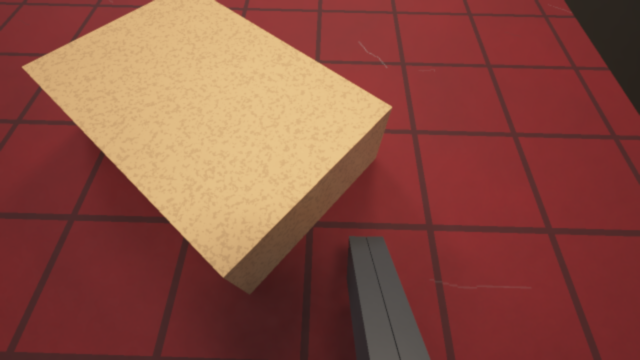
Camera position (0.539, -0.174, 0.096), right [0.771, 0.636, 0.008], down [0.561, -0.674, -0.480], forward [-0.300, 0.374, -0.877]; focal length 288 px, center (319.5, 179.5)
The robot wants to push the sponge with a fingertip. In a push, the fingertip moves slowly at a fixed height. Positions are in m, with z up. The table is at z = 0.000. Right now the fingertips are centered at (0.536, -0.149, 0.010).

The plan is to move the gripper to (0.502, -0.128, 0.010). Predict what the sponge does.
It slides, and turns counterclockwise by about 15° (seen from above).

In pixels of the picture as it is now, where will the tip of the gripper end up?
(318, 151)

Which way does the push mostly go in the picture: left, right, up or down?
up

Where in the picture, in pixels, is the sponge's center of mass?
(213, 116)

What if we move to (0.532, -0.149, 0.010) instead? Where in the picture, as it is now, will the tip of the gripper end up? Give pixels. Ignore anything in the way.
(353, 249)
